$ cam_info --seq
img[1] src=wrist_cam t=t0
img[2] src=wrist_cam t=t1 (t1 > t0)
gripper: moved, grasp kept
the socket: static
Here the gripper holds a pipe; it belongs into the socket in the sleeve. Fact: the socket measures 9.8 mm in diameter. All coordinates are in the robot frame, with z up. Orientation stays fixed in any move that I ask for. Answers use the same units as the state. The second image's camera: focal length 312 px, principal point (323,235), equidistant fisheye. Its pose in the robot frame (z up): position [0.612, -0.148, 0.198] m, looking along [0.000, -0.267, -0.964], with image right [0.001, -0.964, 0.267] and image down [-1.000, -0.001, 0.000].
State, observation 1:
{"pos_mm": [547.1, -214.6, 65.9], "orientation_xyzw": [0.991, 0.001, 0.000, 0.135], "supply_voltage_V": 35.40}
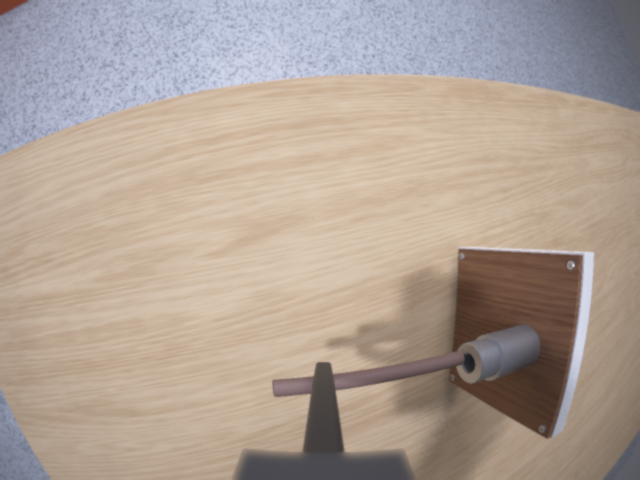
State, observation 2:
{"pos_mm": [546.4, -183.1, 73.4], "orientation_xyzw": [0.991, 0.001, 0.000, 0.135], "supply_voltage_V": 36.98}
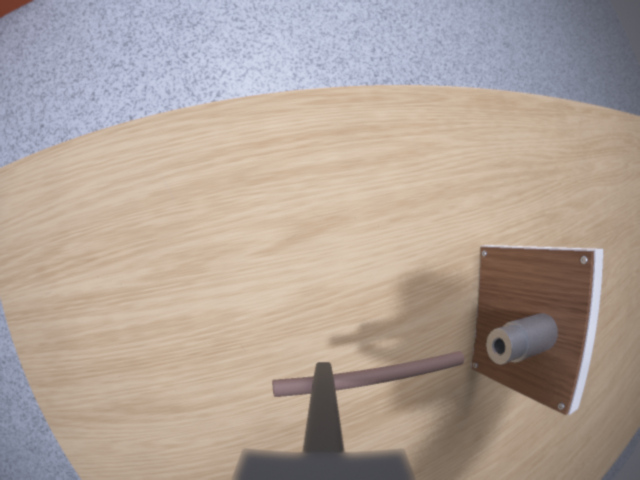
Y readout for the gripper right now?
-183.1 mm

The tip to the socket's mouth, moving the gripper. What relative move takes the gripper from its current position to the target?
[0.0, -31.7, -0.3]
